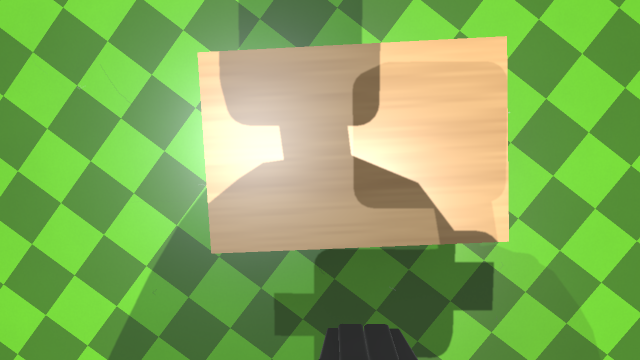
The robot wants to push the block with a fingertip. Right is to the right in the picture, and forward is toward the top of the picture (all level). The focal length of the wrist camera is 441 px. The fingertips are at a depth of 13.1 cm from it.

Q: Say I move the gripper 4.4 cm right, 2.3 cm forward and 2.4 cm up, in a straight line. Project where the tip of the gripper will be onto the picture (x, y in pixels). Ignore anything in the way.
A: [559, 313]

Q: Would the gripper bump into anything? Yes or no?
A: No
